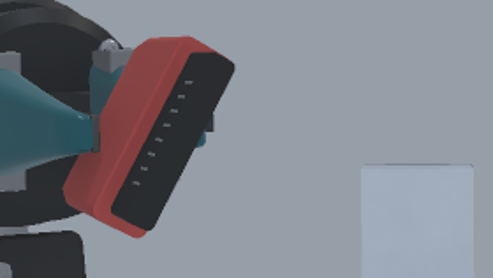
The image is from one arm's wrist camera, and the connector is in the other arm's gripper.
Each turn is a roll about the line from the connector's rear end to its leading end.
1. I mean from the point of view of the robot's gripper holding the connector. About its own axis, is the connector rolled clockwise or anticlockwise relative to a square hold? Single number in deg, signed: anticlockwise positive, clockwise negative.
30
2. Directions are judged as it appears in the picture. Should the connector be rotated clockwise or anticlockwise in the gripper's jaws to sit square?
Anticlockwise
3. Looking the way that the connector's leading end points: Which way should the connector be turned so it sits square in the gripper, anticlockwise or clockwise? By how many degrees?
Clockwise, 30 deg
